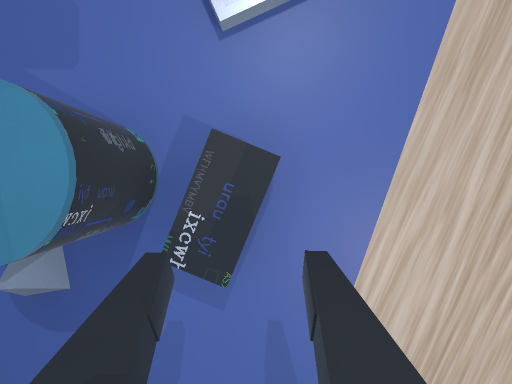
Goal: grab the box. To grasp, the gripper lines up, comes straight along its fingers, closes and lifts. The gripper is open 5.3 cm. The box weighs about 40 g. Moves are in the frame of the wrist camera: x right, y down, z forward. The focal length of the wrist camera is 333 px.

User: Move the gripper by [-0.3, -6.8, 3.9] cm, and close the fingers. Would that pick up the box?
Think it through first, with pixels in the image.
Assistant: Open fingertips: [184, 118] and [286, 117]
Their height above the table: 6.1 cm
Way in: clear.
Between the pads: nothing. They close 1.4 cm to the side of it.
Answer: No

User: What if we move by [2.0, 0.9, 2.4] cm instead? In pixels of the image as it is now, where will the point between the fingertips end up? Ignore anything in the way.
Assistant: [281, 272]

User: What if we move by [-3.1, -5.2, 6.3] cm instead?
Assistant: [189, 153]

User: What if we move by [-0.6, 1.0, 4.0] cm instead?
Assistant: [229, 267]

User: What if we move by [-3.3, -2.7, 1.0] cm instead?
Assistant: [161, 197]

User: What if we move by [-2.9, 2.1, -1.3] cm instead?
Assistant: [155, 330]

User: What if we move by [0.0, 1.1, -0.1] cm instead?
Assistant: [236, 292]

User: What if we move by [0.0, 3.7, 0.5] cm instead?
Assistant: [237, 351]
